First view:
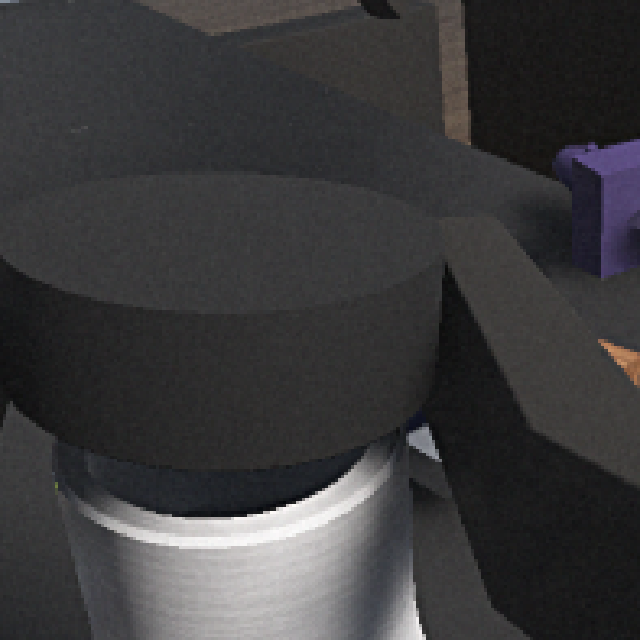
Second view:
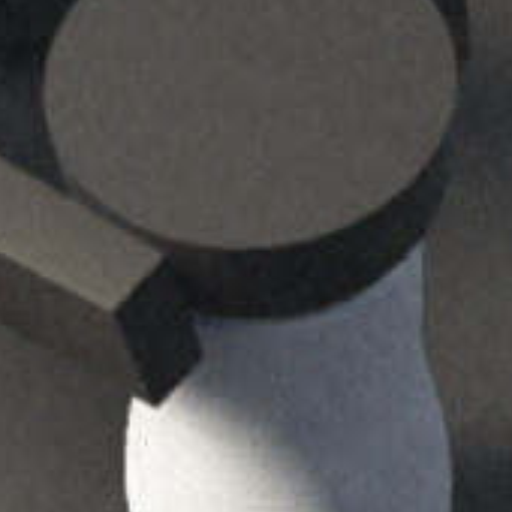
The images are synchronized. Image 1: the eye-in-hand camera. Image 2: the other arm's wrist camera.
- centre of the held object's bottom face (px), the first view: (216, 364)
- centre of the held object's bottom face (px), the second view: (259, 153)
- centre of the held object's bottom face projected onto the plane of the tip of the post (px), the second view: (264, 202)
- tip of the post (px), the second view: (264, 203)
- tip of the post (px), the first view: (227, 427)
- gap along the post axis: 6.5 mm
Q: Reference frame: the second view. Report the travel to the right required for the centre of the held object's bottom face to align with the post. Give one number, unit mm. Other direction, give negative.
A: 0.0
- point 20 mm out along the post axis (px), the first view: (198, 210)
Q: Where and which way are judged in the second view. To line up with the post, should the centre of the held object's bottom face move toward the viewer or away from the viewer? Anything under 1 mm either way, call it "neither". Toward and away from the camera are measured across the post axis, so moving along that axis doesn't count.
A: neither
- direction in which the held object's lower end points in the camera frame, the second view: [0.01, 0.54, 0.84]
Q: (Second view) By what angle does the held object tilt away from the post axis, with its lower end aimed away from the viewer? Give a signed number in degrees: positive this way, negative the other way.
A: 9
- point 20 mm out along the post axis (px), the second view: (249, 41)
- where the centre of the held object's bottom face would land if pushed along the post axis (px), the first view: (225, 429)
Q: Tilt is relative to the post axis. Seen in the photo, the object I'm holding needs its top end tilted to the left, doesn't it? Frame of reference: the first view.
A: Yes
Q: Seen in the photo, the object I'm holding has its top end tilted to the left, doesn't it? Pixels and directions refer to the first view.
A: No
